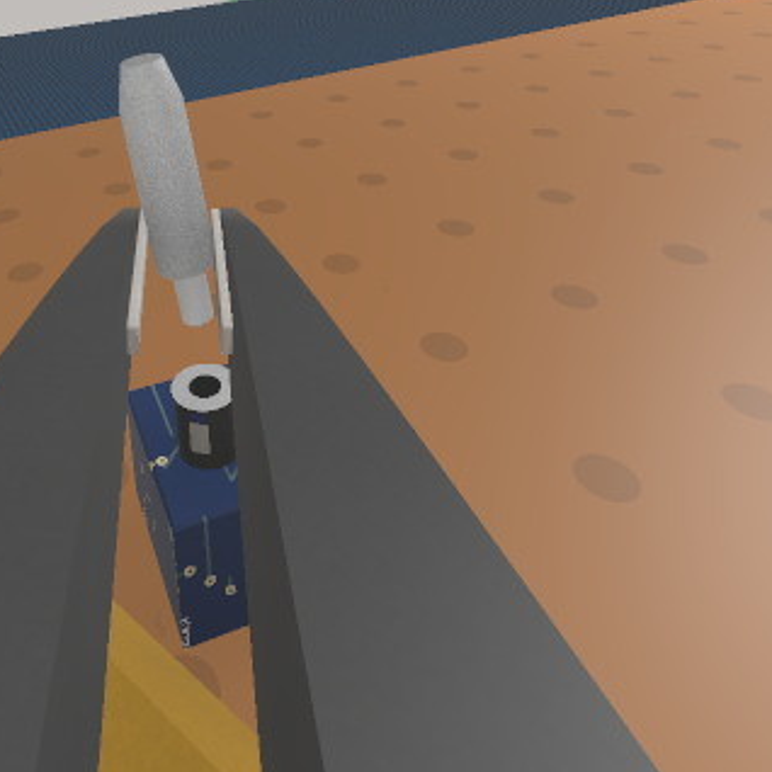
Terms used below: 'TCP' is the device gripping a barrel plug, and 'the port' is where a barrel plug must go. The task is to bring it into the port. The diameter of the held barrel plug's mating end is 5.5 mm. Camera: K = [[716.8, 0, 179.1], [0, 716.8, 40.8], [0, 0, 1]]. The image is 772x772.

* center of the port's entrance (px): [204, 386]
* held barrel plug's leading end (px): [198, 319]
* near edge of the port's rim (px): [205, 398]
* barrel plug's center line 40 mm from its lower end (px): [149, 98]
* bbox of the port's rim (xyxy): [188, 375, 221, 398]
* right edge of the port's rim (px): [221, 385]
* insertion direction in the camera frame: [0.08, 0.97, 0.23]
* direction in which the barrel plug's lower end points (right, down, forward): [0.20, 0.95, 0.22]
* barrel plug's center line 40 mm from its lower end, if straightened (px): [180, 94]
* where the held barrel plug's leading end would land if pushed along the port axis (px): [204, 386]
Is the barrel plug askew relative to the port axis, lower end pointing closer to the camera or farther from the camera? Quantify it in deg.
closer, 0.2°
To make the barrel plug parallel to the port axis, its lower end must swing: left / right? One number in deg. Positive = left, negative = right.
7.0
